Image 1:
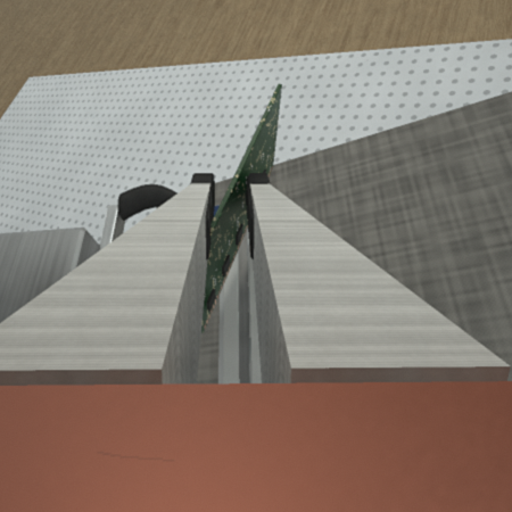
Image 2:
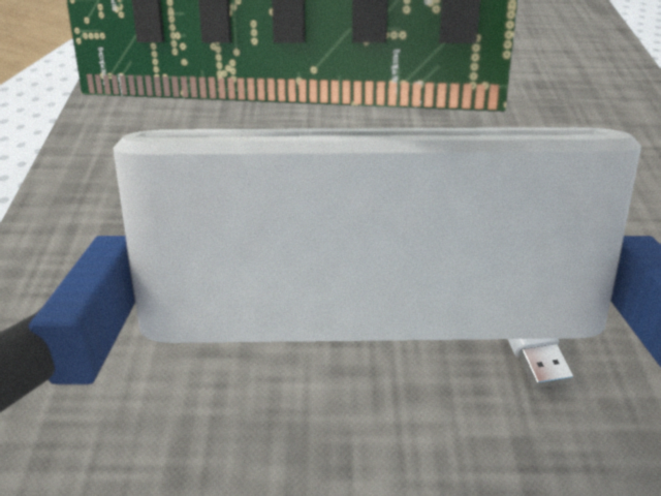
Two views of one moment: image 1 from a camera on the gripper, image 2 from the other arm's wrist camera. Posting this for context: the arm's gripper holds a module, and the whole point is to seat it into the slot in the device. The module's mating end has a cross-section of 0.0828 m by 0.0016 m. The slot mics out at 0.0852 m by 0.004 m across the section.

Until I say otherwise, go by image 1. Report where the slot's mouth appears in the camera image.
(243, 288)
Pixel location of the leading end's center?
(240, 239)
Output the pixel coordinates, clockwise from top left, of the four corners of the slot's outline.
(237, 201), (246, 201), (251, 405), (239, 405)
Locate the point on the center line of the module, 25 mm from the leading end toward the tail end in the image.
(241, 206)
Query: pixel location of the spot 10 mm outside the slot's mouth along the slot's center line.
(243, 278)
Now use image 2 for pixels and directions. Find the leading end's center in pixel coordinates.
(266, 101)
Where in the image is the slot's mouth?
(371, 133)
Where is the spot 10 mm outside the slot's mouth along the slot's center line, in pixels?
(373, 77)
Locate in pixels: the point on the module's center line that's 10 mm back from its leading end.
(264, 42)
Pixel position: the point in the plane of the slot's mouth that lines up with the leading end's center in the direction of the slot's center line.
(268, 134)
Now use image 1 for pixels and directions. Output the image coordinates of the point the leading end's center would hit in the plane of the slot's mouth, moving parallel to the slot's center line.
(240, 246)
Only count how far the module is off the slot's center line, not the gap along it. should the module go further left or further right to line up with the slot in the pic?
further right
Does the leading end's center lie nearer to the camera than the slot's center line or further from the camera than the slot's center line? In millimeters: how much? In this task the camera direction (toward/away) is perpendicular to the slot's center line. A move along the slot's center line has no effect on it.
19 mm further
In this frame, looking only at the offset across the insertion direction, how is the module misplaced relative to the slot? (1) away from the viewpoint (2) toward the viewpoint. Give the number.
1
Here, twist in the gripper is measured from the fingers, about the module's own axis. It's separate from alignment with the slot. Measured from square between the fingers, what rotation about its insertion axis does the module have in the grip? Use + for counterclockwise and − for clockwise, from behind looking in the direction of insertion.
-21.1°
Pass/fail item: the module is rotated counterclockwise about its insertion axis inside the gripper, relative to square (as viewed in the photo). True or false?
False
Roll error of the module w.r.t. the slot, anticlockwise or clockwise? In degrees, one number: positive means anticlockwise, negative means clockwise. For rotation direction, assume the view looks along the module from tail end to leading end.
-21.1
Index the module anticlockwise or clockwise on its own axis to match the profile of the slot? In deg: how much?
21.1 degrees anticlockwise
